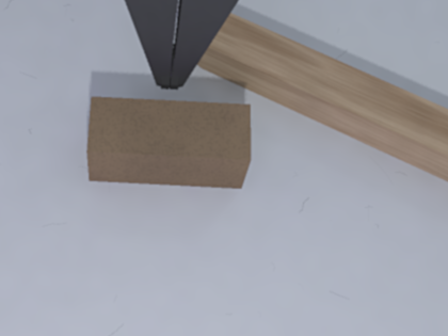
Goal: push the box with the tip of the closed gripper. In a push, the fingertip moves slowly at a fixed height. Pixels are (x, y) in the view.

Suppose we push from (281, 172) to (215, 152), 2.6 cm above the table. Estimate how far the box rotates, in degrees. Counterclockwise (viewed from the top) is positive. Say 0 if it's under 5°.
0

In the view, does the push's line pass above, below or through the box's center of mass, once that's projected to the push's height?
Through it

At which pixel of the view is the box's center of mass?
(167, 143)
